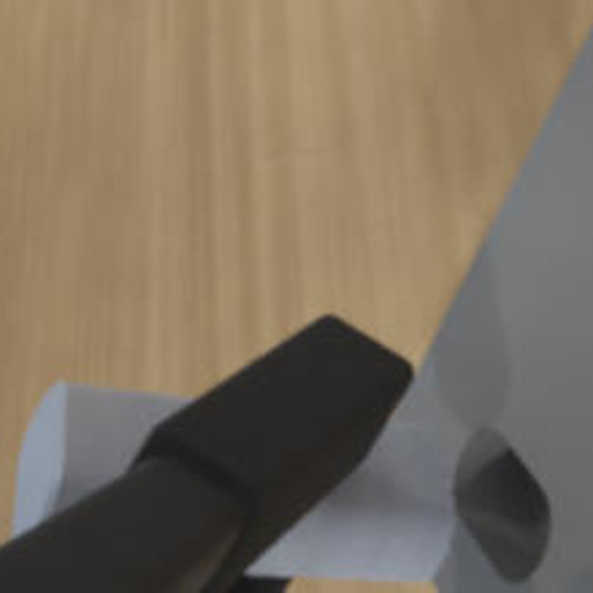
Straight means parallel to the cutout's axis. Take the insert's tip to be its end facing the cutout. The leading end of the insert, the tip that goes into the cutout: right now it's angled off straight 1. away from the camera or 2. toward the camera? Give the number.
2
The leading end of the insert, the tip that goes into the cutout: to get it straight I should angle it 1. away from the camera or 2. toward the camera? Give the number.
1
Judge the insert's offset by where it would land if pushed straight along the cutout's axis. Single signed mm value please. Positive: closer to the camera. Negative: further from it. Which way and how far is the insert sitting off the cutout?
-2
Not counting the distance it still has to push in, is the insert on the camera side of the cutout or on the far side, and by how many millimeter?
On the far side, 2 mm.
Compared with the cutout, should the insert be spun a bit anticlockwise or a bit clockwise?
anticlockwise
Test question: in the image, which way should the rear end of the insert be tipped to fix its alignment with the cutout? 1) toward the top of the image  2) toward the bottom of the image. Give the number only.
2
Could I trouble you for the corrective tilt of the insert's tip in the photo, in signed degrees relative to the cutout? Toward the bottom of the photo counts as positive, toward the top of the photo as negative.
-5°
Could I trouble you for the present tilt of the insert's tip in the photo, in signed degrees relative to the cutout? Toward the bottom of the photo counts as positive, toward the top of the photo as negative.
+5°
